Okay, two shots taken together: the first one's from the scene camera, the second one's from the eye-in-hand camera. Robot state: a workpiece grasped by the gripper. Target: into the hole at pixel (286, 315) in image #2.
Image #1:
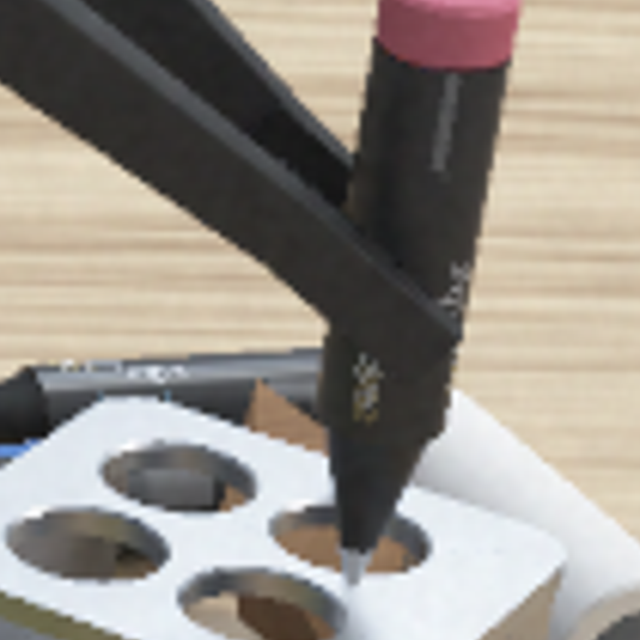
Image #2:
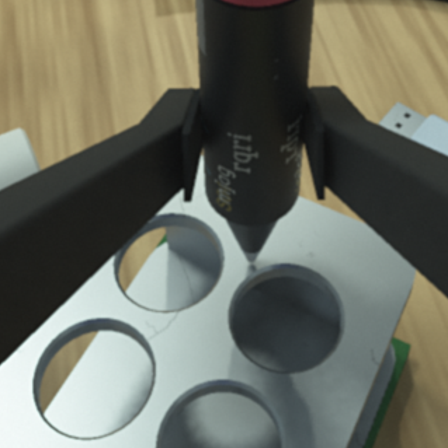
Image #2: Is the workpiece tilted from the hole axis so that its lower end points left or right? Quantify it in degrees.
left, 1°
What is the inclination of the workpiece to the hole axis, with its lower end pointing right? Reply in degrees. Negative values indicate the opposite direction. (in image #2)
-1
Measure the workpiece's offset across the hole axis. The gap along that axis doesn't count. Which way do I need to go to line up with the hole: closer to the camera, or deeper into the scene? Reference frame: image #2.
Closer to the camera.
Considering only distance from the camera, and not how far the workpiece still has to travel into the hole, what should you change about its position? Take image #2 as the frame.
Move it closer to the camera
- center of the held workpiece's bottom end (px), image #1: (350, 585)
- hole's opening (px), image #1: (261, 606)
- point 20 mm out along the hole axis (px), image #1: (281, 482)
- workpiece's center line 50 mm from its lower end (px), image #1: (404, 272)
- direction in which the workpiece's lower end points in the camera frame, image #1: [-0.07, 0.87, 0.49]
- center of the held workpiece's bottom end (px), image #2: (251, 258)
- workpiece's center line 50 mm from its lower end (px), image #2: (253, 111)
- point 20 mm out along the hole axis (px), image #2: (288, 266)
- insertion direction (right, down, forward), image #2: [0.01, 0.73, 0.68]
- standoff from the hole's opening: 1.3 mm
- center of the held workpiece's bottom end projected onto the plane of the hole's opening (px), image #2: (251, 261)
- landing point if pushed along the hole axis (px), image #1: (349, 593)
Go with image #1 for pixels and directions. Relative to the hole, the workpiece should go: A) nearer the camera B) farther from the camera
A
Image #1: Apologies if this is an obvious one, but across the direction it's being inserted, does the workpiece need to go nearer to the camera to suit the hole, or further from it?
nearer
